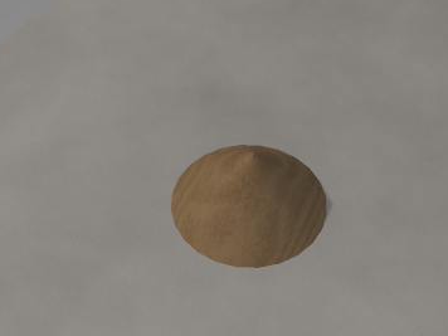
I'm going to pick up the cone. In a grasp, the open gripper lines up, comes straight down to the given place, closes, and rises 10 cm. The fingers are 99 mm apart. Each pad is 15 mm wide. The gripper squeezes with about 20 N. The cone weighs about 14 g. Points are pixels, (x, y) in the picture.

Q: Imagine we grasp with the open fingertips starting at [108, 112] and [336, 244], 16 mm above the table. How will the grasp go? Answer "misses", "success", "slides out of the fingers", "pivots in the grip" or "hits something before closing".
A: slides out of the fingers
